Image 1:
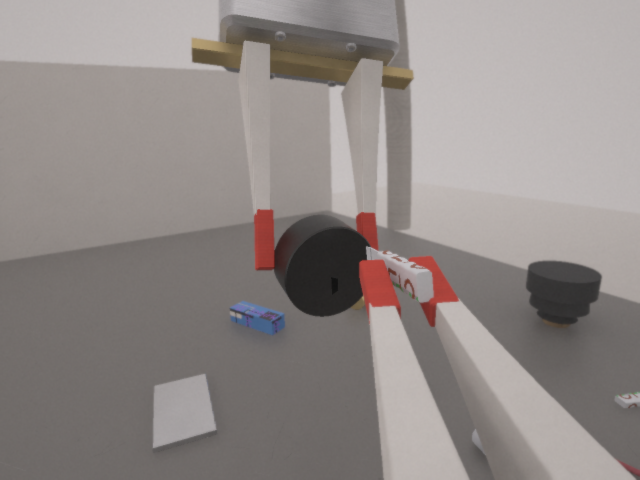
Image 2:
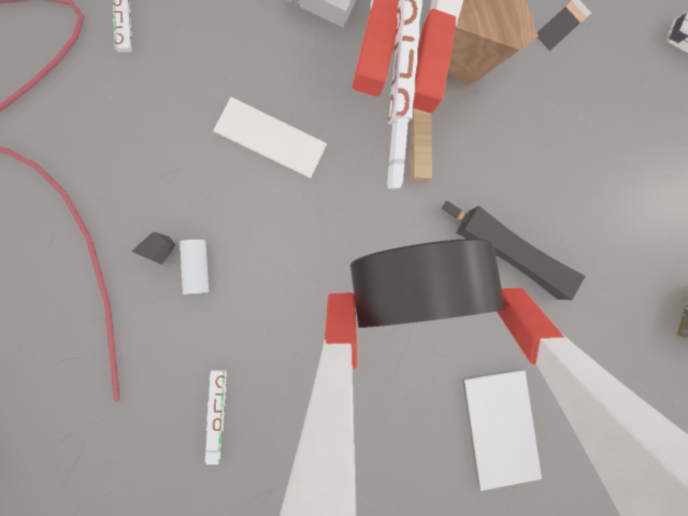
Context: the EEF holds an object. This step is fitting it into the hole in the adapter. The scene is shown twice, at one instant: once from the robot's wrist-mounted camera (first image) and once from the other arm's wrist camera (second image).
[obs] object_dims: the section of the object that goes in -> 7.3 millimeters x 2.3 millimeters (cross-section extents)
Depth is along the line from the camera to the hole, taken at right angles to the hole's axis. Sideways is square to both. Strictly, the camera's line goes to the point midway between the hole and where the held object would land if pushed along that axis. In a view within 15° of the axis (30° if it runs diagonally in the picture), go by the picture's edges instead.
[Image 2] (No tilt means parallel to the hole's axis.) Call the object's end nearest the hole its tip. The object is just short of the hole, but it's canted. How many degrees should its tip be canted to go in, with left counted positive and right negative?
-13°

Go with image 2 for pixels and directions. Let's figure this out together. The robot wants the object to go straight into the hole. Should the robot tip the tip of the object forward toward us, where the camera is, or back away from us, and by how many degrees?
Forward toward us, 9 degrees.

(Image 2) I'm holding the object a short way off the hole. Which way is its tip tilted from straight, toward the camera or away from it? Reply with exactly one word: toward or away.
away

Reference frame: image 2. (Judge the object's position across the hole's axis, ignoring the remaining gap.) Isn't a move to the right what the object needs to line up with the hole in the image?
Yes

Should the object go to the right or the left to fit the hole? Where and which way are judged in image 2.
It should go to the right.

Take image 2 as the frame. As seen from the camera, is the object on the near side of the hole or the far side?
near

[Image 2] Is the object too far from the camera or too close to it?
Too close to the camera, by 20.0 mm.
